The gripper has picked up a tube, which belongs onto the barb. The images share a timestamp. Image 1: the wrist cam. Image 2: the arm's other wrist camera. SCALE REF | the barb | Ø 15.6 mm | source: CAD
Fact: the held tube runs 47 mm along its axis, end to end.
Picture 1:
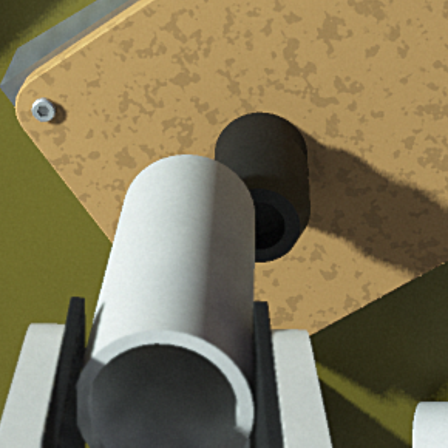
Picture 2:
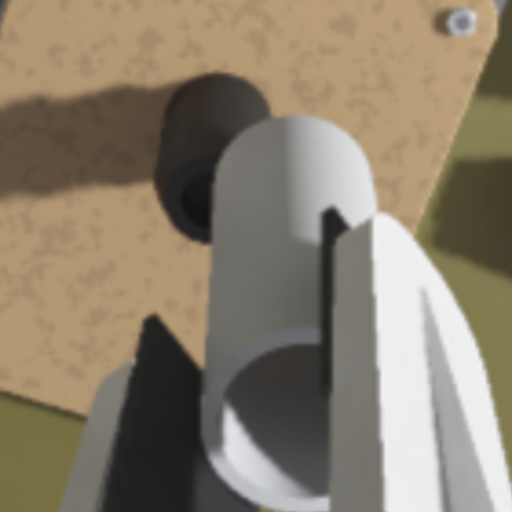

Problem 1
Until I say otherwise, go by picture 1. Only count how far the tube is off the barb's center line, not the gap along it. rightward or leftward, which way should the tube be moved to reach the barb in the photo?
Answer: rightward
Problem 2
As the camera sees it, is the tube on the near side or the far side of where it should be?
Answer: the near side
